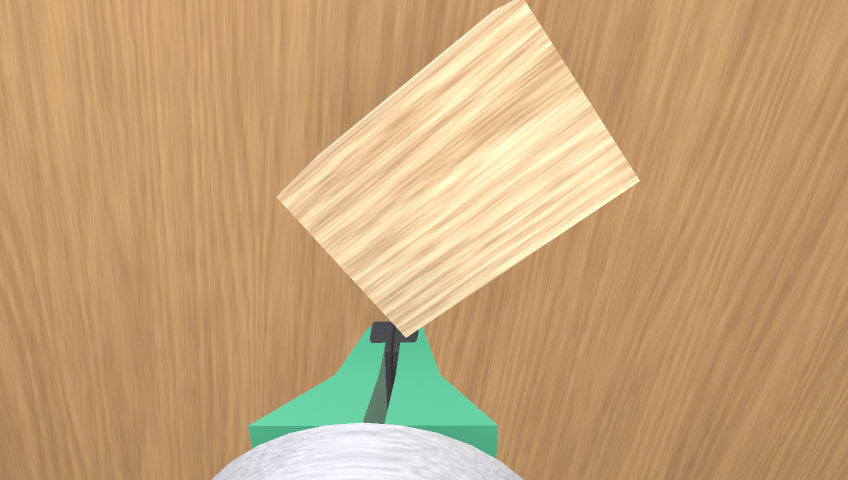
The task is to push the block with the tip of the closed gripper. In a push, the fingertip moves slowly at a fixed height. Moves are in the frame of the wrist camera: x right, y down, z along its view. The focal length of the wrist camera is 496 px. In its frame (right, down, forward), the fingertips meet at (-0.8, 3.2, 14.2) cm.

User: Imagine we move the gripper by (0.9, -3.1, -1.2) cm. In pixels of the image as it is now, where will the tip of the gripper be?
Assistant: (426, 245)

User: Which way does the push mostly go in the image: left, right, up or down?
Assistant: up

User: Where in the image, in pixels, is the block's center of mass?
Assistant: (451, 165)

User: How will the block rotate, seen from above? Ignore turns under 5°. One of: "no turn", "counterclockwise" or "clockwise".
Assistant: no turn
